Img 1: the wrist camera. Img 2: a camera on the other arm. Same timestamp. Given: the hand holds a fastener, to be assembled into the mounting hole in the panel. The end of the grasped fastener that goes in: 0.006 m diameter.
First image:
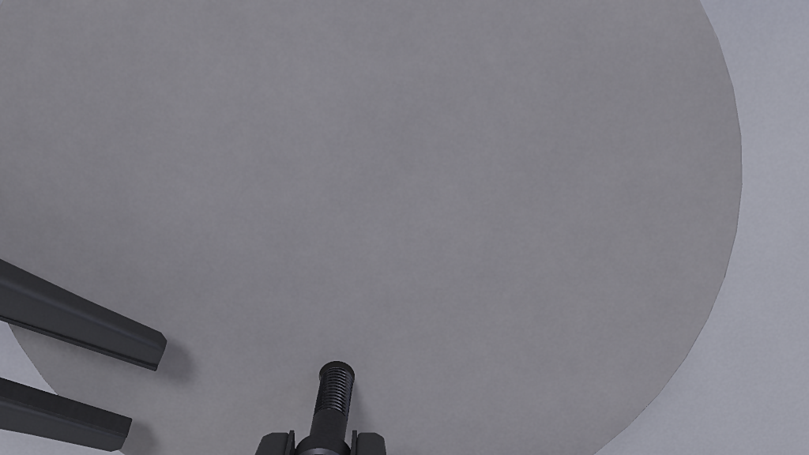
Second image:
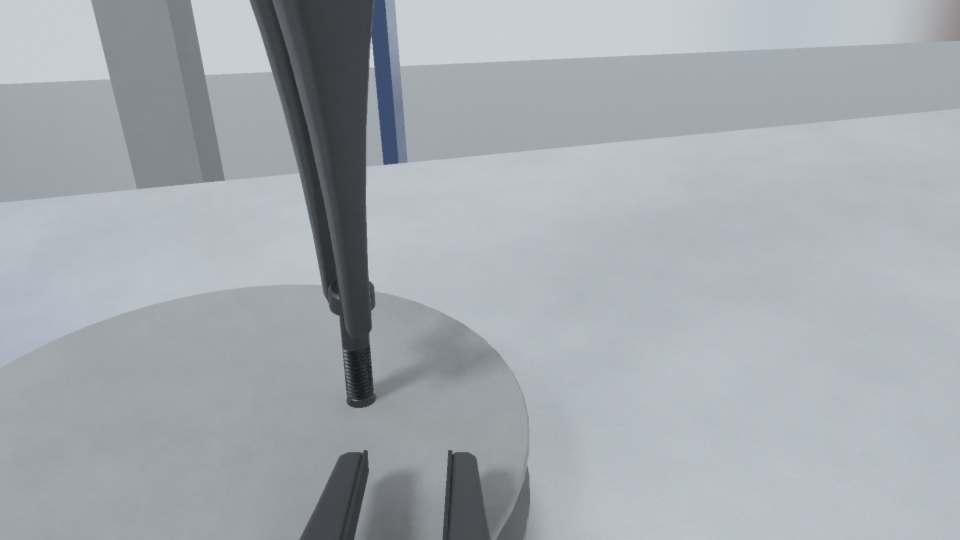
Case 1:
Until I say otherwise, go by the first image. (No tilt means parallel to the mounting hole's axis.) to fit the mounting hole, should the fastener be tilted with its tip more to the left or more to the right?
left
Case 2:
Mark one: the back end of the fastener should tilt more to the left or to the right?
right
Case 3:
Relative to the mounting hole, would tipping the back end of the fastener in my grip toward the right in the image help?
Yes
